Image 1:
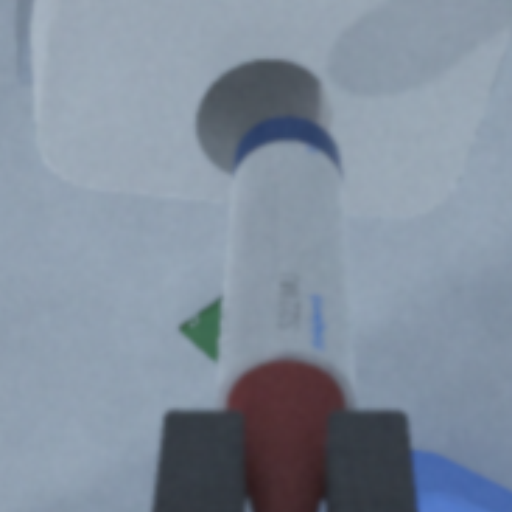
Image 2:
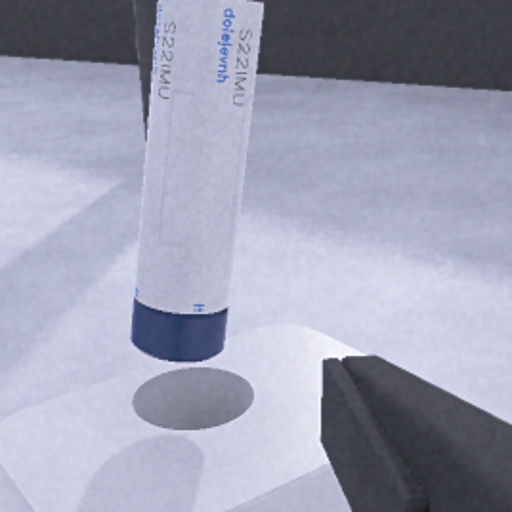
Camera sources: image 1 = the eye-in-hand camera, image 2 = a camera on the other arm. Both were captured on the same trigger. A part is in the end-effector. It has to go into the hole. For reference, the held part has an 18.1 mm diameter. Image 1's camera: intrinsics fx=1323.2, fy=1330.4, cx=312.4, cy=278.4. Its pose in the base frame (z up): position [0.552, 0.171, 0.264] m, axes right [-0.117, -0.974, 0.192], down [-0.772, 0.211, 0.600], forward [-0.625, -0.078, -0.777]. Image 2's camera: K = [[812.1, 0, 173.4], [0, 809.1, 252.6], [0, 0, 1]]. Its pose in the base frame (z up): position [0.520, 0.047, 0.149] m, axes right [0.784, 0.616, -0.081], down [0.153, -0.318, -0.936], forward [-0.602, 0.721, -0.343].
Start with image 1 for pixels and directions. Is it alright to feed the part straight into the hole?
Not yet. Tilt the part's rear end 9° to the right and 6° further from the camera, pivoting on its leading end. Then push it straight in.
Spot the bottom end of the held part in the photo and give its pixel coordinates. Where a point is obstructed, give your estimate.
[287, 161]
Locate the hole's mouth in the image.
[264, 121]
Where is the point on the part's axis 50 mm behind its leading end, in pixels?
[286, 340]
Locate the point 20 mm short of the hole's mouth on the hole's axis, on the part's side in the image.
[284, 183]
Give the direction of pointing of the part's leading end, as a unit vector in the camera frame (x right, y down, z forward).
[-0.01, -0.56, 0.83]
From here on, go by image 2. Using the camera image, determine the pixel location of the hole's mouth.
[192, 396]
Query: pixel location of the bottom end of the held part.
[176, 345]
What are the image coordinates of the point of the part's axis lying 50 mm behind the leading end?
[203, 82]
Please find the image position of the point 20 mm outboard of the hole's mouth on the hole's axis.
[185, 304]
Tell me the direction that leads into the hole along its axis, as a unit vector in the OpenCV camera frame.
[0.08, 0.94, 0.34]
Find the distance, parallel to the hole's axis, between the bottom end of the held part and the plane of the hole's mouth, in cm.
1.2 cm
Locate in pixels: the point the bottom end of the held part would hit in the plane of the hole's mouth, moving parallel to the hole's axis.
[181, 398]
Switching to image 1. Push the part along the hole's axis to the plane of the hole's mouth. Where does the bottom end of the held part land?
[275, 125]
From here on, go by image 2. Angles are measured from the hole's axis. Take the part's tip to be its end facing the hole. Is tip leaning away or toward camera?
toward
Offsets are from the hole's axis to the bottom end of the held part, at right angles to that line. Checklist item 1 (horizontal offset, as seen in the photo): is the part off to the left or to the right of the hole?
Left
